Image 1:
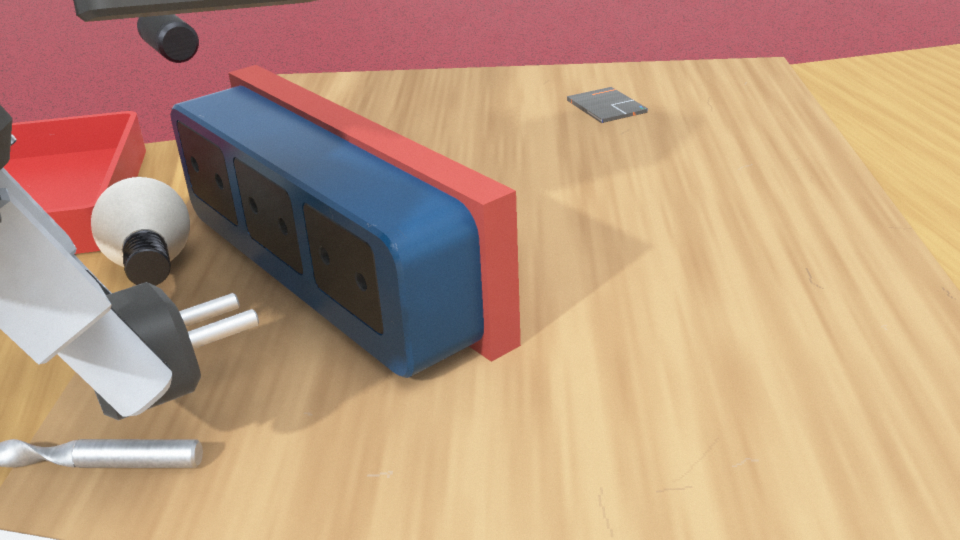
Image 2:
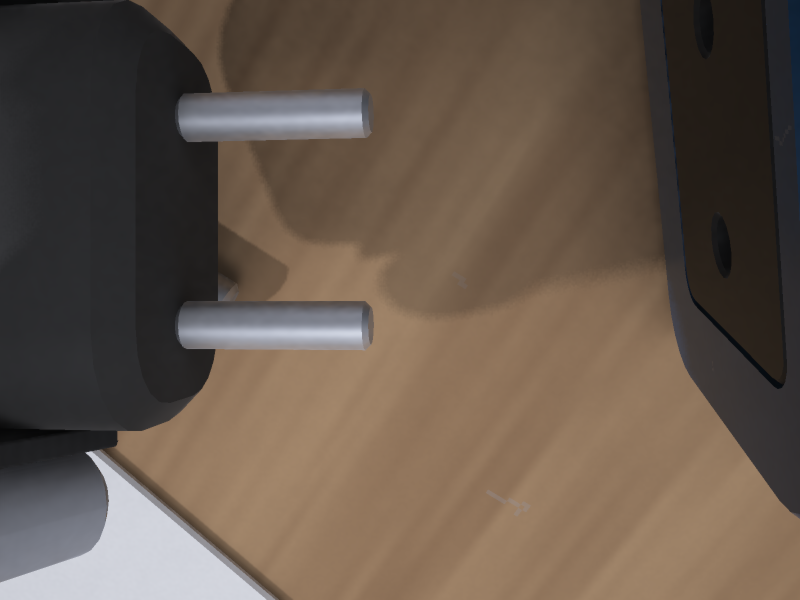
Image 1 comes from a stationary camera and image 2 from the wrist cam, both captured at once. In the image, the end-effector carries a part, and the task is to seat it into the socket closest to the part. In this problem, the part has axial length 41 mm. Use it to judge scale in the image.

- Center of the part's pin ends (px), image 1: [246, 308]
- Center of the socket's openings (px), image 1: [341, 268]
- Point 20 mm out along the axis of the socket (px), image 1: [278, 295]
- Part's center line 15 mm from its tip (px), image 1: [189, 328]
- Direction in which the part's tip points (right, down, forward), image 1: [0.85, -0.32, 0.41]
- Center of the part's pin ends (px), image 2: [371, 219]
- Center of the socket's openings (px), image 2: [712, 137]
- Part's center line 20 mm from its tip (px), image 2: [156, 221]
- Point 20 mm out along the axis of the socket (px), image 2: [480, 176]
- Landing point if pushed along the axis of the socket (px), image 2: [719, 162]
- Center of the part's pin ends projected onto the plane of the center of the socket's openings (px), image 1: [345, 265]

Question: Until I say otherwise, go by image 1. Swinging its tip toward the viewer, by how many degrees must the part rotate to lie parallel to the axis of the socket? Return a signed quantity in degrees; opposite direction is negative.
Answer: -8

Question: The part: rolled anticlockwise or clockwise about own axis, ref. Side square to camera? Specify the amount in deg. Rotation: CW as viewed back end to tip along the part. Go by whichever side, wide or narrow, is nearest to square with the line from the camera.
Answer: 18° clockwise

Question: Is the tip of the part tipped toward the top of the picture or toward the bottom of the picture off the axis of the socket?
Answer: Down

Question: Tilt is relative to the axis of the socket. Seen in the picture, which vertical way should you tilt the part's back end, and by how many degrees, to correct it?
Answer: Down, 4°

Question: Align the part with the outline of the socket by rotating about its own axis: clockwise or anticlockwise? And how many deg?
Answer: 15° clockwise

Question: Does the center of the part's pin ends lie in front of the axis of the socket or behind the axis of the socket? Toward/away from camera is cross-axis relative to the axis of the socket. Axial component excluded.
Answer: In front

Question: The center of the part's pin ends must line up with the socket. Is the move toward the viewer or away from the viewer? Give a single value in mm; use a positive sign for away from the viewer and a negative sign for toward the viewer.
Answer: +2.5
